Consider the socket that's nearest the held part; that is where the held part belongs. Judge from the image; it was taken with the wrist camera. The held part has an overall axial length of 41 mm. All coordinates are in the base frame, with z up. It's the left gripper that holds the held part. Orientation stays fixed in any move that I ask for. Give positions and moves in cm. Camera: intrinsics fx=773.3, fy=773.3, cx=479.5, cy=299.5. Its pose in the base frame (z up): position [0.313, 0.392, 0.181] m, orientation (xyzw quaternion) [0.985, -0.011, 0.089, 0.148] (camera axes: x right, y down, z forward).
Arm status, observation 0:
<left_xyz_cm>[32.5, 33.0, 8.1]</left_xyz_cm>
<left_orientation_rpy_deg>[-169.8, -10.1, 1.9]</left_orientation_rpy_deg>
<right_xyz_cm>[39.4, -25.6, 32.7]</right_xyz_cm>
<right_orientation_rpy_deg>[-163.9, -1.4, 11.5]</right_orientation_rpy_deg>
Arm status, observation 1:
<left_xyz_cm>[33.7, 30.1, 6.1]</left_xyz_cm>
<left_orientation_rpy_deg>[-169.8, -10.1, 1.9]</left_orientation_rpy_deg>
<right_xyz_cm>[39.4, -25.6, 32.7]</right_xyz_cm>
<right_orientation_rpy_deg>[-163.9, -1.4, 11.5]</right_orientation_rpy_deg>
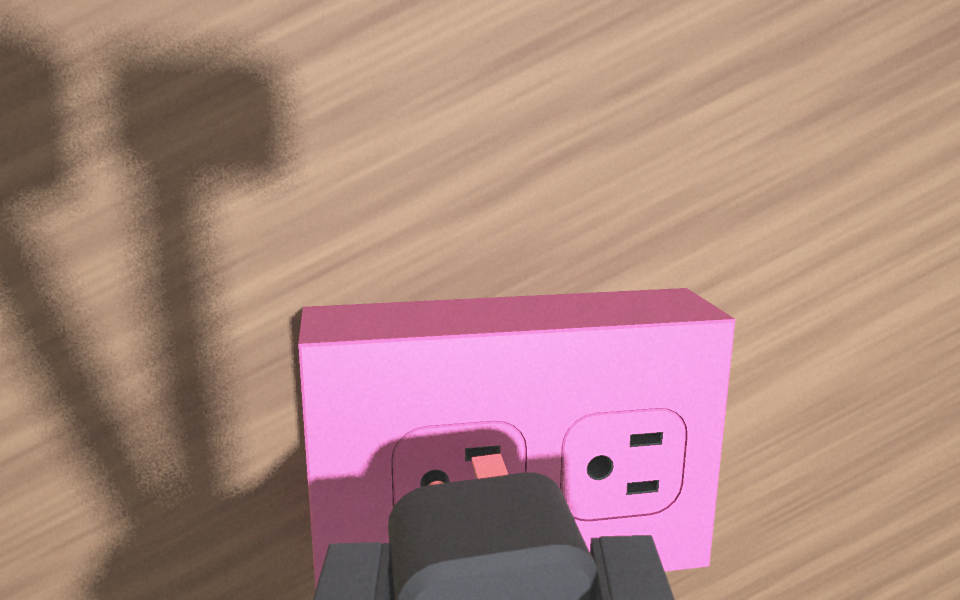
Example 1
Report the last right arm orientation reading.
[-163.9, -1.4, 11.5]

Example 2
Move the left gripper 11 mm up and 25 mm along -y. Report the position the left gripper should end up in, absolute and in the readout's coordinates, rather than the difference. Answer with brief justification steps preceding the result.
Now at [33.7, 30.1, 6.1]
Move by [0.0, -2.5, 1.1]
x: 33.7 + 0.0 = 33.7
y: 30.1 - 2.5 = 27.6
z: 6.1 + 1.1 = 7.2
Answer: [33.7, 27.6, 7.2]

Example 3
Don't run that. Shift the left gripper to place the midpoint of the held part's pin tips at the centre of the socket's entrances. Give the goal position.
[33.8, 29.8, 5.3]
